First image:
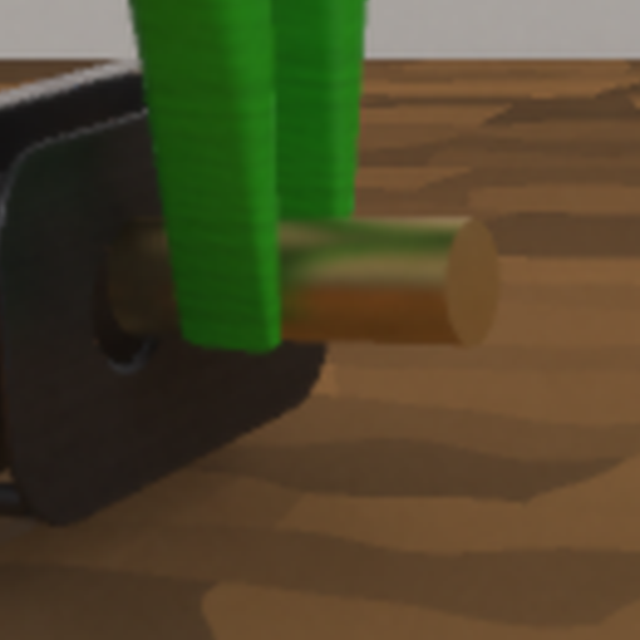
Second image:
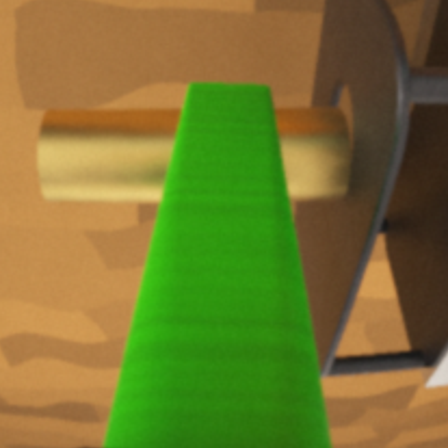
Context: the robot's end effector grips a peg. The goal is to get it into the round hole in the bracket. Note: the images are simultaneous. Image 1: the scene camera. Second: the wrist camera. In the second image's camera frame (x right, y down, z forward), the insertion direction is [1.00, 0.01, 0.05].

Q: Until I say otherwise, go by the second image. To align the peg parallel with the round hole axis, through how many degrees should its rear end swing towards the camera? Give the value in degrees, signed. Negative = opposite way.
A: -1
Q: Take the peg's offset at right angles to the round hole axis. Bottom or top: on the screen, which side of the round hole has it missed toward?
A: bottom
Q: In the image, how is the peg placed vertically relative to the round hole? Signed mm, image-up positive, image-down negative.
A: -4.1 mm
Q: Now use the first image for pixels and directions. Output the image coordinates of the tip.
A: (140, 276)
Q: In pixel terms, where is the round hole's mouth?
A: (130, 302)
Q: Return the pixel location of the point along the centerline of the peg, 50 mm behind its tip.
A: (444, 282)
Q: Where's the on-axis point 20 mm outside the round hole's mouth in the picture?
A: (248, 310)
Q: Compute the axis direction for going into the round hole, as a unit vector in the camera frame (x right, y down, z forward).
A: [-0.89, -0.07, 0.45]
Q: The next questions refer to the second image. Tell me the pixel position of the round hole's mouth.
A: (339, 131)
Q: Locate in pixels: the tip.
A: (338, 153)
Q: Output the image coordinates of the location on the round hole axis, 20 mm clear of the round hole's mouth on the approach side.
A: (235, 131)
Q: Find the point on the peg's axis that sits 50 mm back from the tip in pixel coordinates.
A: (72, 156)
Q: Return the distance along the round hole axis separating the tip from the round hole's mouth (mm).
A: 0.4 mm
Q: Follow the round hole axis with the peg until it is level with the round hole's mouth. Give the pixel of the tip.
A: (340, 153)
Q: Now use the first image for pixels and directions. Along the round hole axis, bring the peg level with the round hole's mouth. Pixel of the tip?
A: (137, 276)
